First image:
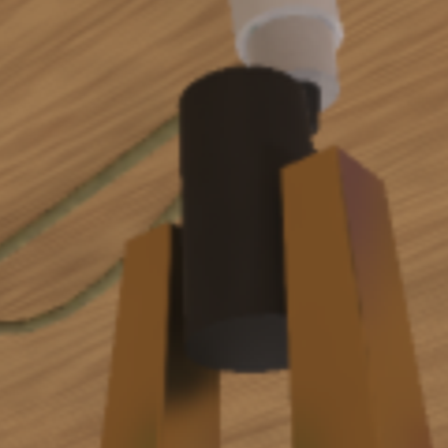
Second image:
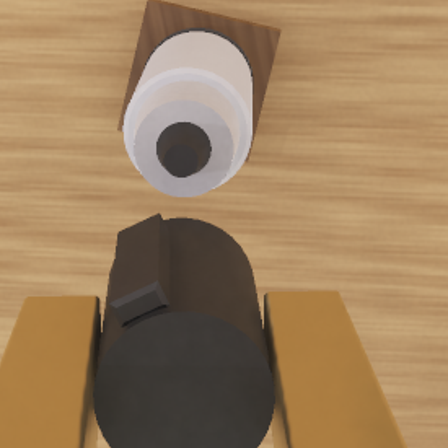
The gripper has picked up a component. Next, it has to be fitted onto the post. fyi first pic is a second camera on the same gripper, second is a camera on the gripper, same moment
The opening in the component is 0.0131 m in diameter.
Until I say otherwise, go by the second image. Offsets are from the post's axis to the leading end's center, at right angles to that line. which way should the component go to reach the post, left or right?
left
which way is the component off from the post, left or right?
right
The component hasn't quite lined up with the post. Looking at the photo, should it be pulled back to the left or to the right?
It should be pulled back to the left.
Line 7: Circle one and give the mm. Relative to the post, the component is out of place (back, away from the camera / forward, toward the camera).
Back, away from the camera, 13.4 mm
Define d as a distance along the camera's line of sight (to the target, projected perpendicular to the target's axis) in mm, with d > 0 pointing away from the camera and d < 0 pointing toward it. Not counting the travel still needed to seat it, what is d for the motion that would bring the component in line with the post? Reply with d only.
-13.4
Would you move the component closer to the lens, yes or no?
Yes
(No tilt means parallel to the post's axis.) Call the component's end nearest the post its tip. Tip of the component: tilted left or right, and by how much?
Left by 3°
